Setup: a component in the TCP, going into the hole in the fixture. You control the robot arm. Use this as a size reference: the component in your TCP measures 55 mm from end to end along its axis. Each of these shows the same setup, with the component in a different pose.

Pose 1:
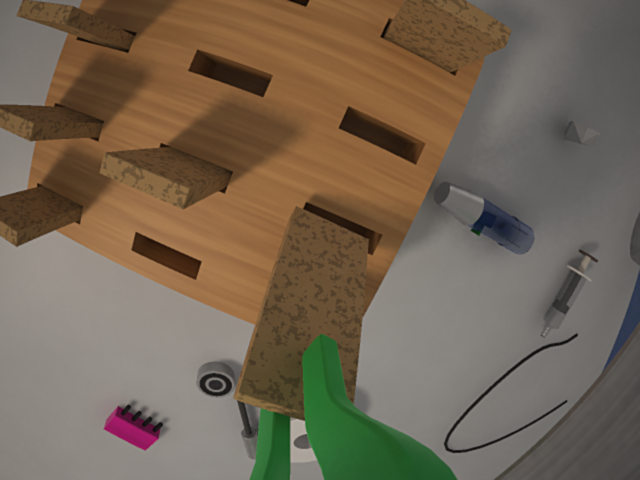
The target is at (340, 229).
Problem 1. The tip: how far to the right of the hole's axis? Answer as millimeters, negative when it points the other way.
-3.4

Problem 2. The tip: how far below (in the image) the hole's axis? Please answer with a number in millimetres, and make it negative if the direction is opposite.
-1.6

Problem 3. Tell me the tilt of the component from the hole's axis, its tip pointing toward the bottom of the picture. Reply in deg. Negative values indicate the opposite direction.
-28

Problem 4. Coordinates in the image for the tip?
(329, 228)

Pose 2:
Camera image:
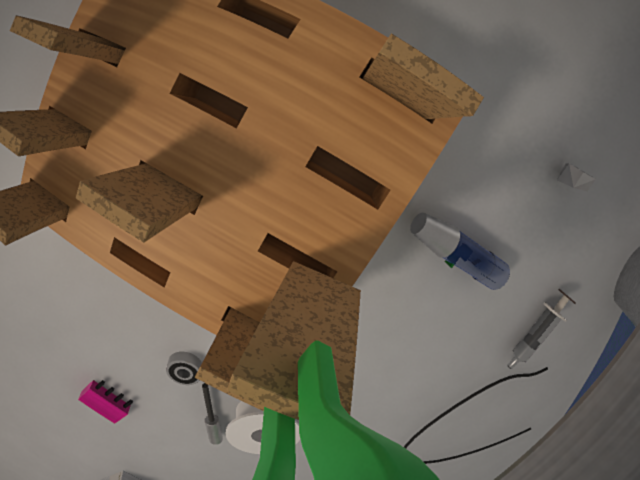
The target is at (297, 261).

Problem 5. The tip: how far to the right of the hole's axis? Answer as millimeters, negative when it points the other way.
9.5

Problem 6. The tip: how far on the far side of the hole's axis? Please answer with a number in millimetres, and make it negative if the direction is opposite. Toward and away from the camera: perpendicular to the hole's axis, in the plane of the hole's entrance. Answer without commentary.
4.7

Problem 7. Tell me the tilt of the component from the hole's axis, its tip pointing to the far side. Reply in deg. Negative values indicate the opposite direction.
-2

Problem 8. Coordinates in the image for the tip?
(324, 282)

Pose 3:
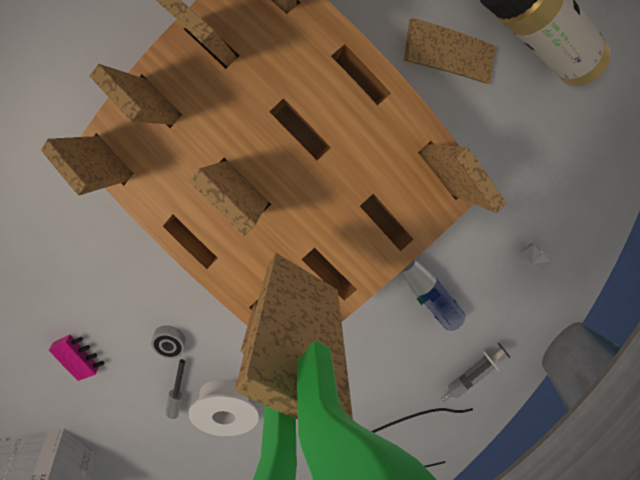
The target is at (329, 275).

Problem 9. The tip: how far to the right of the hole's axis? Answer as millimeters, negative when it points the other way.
-9.5

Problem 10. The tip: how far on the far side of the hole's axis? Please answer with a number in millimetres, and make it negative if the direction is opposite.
-11.6

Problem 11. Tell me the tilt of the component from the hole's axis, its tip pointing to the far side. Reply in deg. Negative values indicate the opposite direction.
-5

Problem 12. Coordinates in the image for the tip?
(303, 277)
